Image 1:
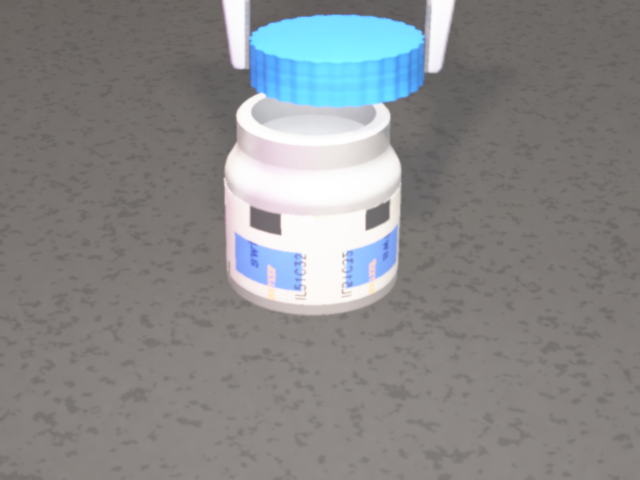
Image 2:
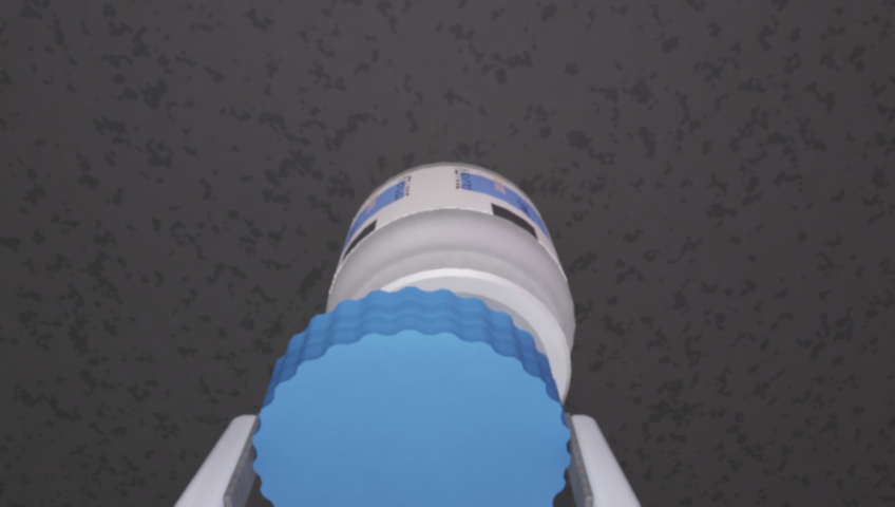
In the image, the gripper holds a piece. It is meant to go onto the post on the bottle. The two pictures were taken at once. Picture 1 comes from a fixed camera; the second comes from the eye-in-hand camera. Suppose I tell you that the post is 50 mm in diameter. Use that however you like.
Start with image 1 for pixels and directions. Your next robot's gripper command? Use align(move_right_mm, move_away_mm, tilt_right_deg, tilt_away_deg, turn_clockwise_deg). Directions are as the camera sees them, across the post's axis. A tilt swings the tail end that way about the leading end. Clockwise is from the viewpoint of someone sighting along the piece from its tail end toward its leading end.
align(-7.5, 0.2, 1, -3, 0)
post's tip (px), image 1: (313, 111)
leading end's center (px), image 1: (336, 79)
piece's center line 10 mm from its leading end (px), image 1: (336, 49)
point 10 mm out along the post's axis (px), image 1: (313, 82)
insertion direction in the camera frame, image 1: [-0.01, 0.89, 0.46]
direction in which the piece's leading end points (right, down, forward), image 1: [0.01, 0.91, 0.41]
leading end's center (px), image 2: (413, 411)
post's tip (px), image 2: (451, 379)
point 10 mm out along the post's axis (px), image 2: (452, 408)
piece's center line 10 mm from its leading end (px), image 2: (413, 447)
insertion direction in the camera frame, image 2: [-0.01, -0.41, 0.91]
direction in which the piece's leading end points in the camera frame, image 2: [-0.03, -0.46, 0.89]
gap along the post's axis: 1.1 cm
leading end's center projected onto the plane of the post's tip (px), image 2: (415, 378)
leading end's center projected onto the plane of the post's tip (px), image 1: (336, 112)
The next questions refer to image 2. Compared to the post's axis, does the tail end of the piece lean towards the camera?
no
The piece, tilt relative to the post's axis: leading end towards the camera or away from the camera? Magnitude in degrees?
3° towards
